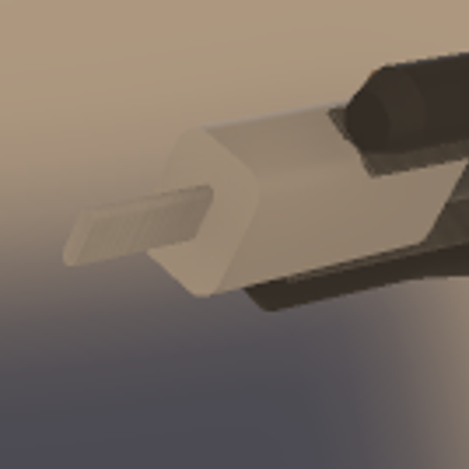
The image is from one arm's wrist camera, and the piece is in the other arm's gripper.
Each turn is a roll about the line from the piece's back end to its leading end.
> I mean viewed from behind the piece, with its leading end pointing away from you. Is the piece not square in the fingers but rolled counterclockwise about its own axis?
no

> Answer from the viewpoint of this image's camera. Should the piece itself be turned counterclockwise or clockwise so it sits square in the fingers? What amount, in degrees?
clockwise, 13 degrees

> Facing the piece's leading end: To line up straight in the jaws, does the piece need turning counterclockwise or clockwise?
clockwise

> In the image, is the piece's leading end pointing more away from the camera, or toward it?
toward
